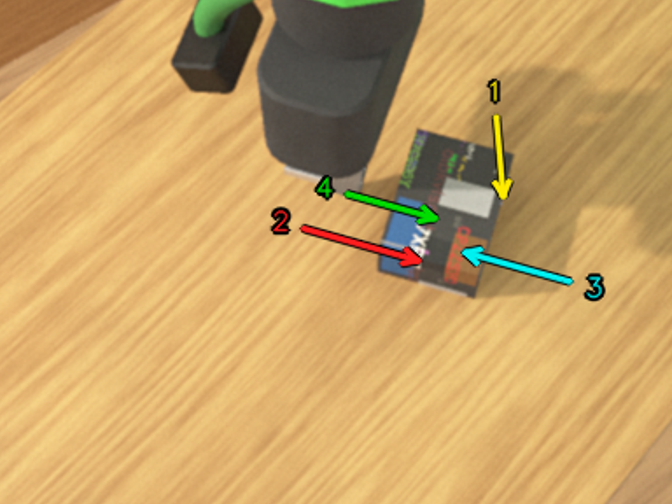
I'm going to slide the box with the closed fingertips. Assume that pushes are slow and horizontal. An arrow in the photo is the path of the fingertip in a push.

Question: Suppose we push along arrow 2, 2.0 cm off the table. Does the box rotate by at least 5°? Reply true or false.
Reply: true
